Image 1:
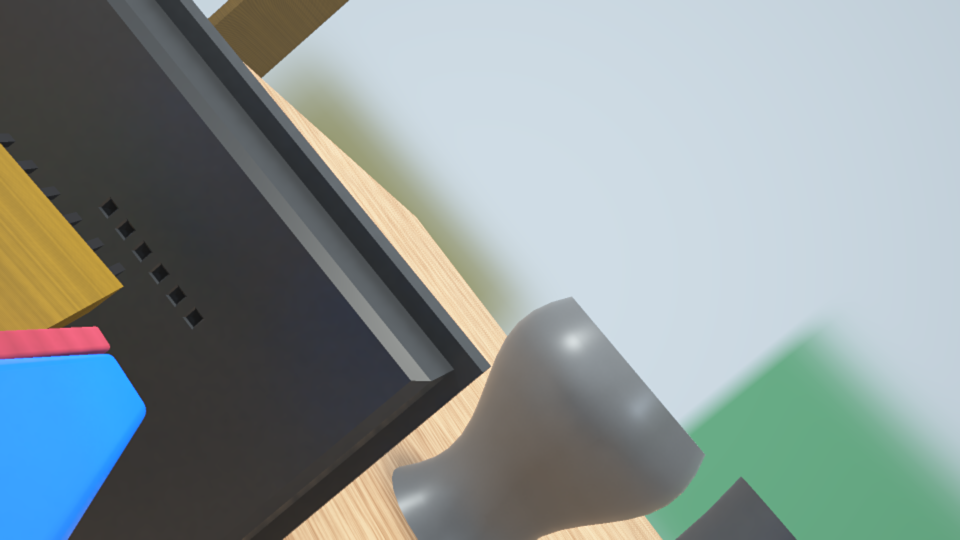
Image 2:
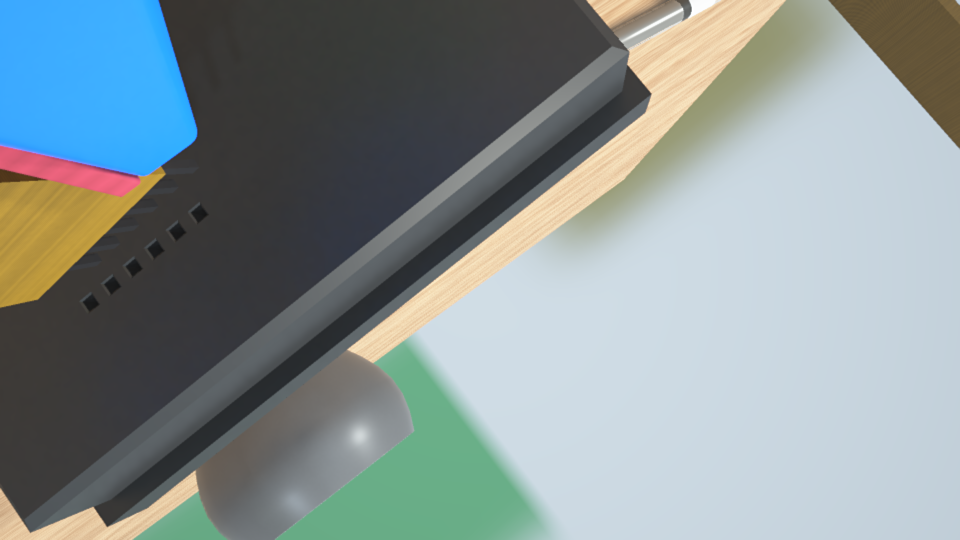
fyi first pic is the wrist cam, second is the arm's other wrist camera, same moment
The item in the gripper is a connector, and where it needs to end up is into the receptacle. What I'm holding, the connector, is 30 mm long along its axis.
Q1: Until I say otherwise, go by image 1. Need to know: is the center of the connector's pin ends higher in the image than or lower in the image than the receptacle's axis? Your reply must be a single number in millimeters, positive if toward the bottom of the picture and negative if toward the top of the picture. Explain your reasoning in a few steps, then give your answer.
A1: Tip at (64, 205), receptacle at (150, 262)
Gap along the axis ≈ 10.2 mm
Pushed straight in, it lands at (118, 216)
Its miss has a component of 41.1 px toward the top of the picture
Scale that way ≈ 8.24 px/mm
Offset = 41.1 / 8.24 = 5.0 mm
Answer: -5.0
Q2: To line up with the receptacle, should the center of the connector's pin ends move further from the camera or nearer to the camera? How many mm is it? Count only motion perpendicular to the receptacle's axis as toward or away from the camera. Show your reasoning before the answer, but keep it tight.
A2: Image 1: tip at (64, 205), receptacle at (150, 262)
Image 2: tip at (143, 214), receptacle at (143, 258)
Let g be the gap along the axis, d the offset away from image 1's camera, and s the offset downward in image 1
s ≈ -5.0 mm
In image 1 it looks 9.2 mm out along the axis: 0.5 g + 0.87 d + 0.04 s = 9.2
In image 2 it looks -4.7 mm across the axis (down is positive): -1.0 d - 0.07 s = -4.7
Solving: g = 10.0 mm, d = 5.0 mm
Answer: nearer, 5.0 mm
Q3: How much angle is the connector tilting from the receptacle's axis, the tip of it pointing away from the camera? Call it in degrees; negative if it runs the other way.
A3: +13
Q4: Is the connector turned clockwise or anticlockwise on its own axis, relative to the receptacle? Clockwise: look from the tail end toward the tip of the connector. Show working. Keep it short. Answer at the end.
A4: Across its tip, its midline runs from (5, 136) to (122, 272)
Matched to the receptacle, that would run from (0, 140) to (126, 268)
So it's rolled about 4° clockwise
Answer: clockwise
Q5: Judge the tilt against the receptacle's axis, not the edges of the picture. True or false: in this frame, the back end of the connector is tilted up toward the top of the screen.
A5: False
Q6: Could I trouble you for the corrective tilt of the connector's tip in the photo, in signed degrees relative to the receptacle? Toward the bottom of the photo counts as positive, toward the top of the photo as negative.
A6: +11°
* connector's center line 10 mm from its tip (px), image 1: (19, 216)
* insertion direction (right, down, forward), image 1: [0.13, 0.04, 0.99]
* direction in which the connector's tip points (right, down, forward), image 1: [-0.08, -0.18, 0.98]
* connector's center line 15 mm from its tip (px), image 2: (20, 228)
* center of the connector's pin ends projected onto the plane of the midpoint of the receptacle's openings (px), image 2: (189, 224)
